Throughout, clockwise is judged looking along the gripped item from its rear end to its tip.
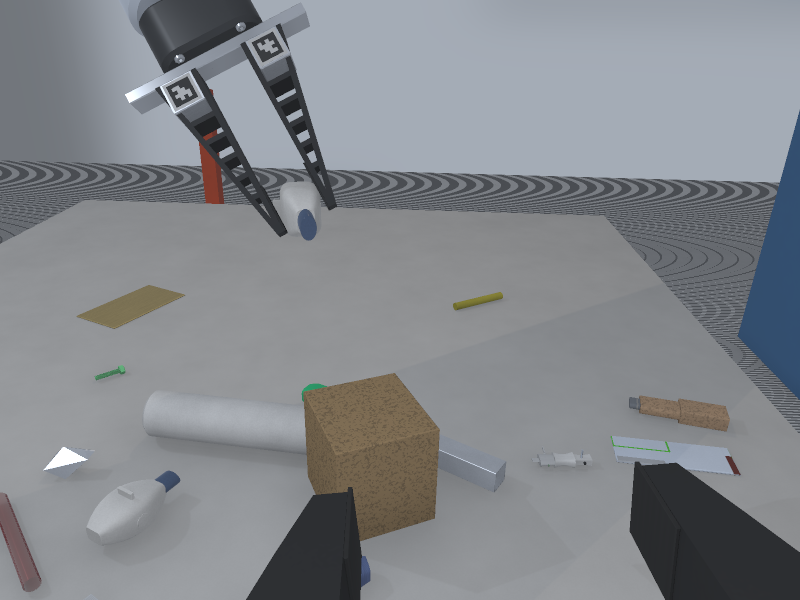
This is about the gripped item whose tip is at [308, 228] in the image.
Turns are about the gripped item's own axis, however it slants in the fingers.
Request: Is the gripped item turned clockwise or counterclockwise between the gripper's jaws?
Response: counterclockwise
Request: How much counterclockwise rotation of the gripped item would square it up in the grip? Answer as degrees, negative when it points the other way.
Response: -26
